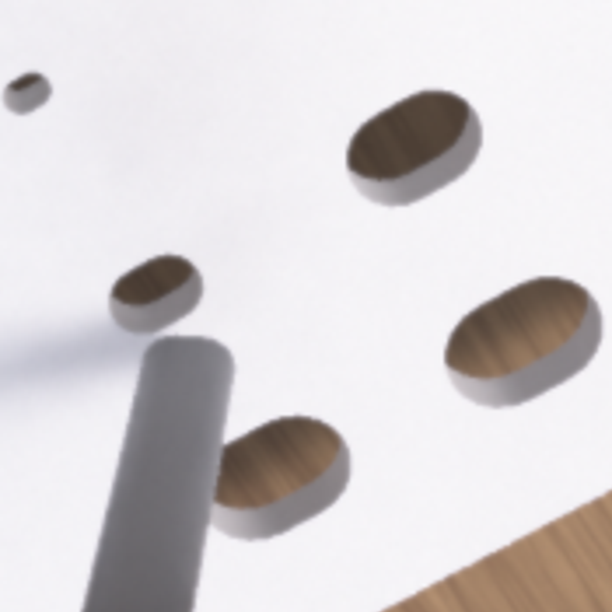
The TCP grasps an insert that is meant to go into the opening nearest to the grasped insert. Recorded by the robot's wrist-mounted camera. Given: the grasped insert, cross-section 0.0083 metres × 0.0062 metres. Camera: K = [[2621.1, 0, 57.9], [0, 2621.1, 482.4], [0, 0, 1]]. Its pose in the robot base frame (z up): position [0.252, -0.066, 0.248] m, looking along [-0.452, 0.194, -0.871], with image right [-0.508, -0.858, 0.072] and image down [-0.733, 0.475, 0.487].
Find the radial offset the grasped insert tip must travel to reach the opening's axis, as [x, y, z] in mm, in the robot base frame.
[3.6, 0.3, 0.0]
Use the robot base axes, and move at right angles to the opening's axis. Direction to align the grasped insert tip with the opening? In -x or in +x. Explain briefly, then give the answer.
Move right ≈ -1.4 mm, along [-0.29, -0.96, 0.00]
Move away from the camera ≈ -3.4 mm, along [-0.96, 0.29, 0.00]
x: -1.4 × -0.29 + -3.4 × -0.96 = 3.7 mm
Answer: +x
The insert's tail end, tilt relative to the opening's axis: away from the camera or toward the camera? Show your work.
Tip at [189, 364]
30 mm back along its center line: [155, 527]
If it were straight, that would be at [233, 534]
The difference has a component of 21.6 px toward the camera
At about 10.87 px/mm, that's 21.6 / 10.87 = 2.0 mm
Its tail end leans asin(2.0 / 30) = 4° that way, so its tip points away from the camera
Answer: toward
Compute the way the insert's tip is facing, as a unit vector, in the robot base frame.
[-0.12, -0.17, -0.98]
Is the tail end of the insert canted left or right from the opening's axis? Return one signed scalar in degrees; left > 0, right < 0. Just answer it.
11
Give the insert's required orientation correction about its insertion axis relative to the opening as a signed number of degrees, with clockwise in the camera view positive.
-31°
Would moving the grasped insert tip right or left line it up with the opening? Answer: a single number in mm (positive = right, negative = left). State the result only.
-1.4
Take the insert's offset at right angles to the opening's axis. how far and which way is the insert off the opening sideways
1.4 mm right
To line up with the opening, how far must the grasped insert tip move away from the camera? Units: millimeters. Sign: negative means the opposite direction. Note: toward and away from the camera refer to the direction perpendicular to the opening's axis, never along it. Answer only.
-3.4
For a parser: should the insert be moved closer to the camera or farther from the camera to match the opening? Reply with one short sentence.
It should be moved closer to the camera.
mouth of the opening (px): [155, 294]
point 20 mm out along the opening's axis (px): [180, 395]
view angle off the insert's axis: 26 degrees
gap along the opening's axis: 8.4 mm
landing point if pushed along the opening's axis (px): [178, 323]
